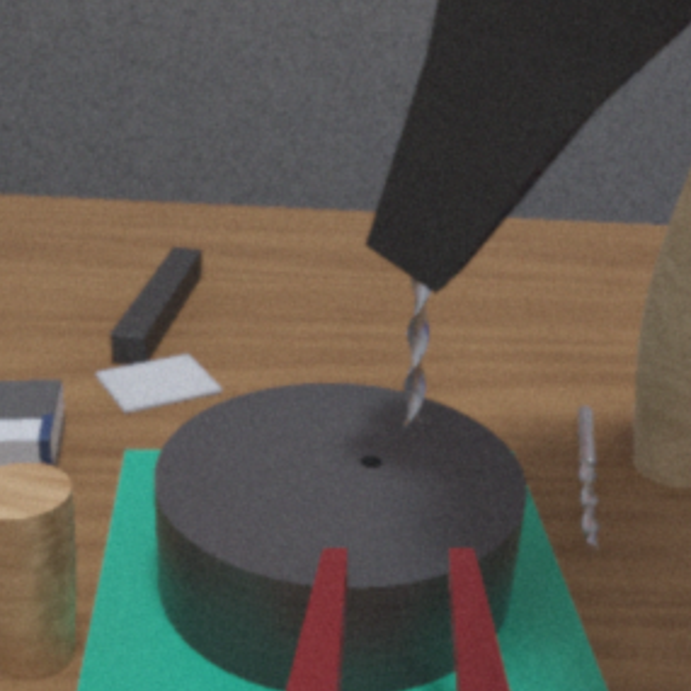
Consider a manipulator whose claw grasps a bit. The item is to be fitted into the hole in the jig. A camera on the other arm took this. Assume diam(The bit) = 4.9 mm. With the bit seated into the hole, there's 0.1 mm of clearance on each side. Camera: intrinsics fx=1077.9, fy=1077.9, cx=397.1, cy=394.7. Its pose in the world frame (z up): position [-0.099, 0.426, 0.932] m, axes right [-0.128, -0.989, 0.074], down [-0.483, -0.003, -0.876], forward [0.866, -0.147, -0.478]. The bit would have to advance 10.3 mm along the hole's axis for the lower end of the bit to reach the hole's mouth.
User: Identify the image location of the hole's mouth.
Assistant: (371, 461)
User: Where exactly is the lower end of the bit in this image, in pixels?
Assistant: (412, 424)
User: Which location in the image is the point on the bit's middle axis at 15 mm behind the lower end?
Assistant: (416, 361)
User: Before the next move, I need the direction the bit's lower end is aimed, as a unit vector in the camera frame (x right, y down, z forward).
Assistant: [-0.05, 0.91, 0.40]
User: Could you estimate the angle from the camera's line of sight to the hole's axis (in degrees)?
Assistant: 58
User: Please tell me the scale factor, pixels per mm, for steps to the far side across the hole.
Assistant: 2.4
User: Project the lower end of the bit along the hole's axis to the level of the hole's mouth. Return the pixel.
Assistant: (408, 464)
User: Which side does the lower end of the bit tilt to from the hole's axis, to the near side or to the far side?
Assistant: Near side
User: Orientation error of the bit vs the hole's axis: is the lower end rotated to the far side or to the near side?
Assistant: Near side
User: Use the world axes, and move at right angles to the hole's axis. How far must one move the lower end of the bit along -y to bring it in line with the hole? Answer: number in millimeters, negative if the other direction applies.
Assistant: -8
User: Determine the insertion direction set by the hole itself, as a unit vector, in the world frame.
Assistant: [0.00, 0.00, -1.00]
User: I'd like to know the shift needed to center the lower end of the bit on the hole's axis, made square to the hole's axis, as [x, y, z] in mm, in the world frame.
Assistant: [1.1, 8.4, 0.0]
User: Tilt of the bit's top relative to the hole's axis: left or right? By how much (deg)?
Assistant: 1° left
